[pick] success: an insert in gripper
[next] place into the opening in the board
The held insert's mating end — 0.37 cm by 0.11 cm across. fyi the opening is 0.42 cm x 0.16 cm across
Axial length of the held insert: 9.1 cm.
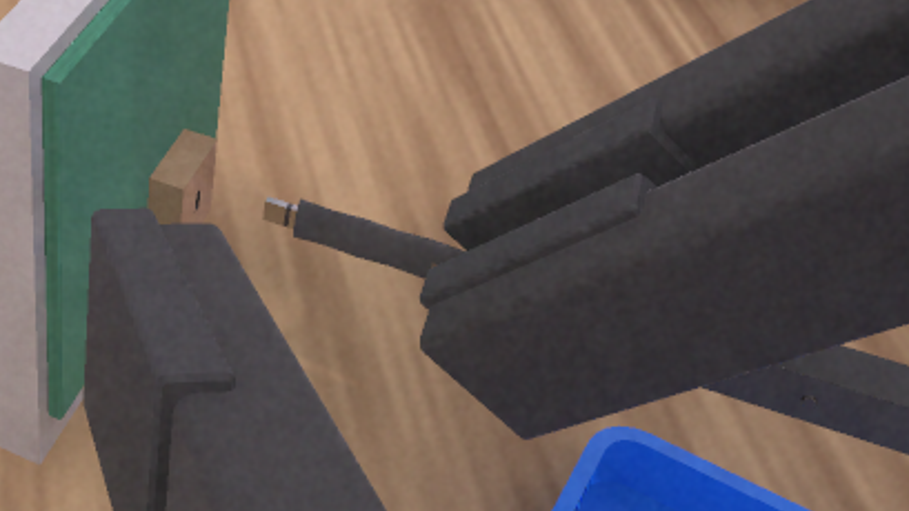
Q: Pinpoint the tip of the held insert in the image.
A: (265,208)
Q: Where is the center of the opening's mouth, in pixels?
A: (197,200)
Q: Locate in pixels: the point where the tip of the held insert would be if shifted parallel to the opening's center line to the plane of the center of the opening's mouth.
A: (173,176)
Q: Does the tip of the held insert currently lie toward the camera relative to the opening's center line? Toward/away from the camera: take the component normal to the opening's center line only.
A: yes
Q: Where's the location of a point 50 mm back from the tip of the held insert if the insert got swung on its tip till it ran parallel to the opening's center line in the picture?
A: (623,332)
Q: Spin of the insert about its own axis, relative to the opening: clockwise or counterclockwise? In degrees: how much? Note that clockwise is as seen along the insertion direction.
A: Unclear from this view: probably between 18° clockwise and 23° counterclockwise. A closer look or another angle would help.
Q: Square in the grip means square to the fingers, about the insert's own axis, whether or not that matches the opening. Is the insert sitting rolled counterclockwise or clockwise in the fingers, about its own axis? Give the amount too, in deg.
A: Hard to tell from this view: probably between 26° clockwise and 16° counterclockwise. A closer look or another angle would help.
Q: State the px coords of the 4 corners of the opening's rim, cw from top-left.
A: (200,187), (198,206), (194,212), (196,194)
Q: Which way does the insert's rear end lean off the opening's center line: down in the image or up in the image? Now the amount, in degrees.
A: up, 2°
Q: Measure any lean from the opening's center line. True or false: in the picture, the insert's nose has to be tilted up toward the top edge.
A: True
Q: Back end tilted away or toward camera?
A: away
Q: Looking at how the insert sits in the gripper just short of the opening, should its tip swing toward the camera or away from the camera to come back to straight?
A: Its tip should swing 2° away from the camera.
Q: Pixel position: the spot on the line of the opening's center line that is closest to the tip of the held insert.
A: (282,230)
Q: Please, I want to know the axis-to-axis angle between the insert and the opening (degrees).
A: 3°
